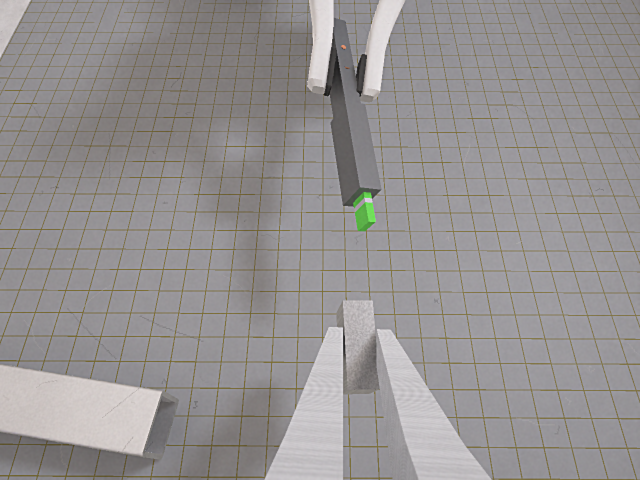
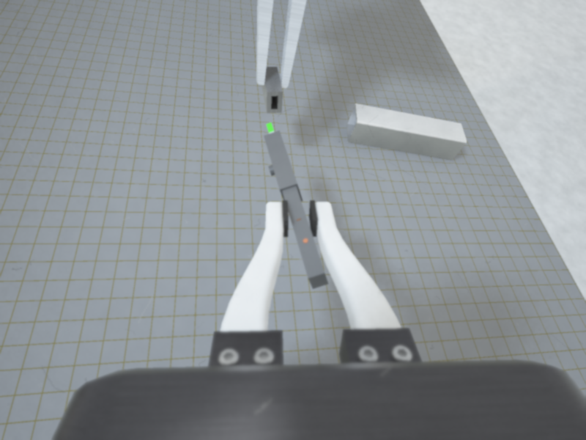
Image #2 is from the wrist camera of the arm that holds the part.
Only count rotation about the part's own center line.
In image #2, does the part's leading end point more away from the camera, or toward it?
Away
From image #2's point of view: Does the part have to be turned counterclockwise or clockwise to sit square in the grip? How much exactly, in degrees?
Clockwise, 15°
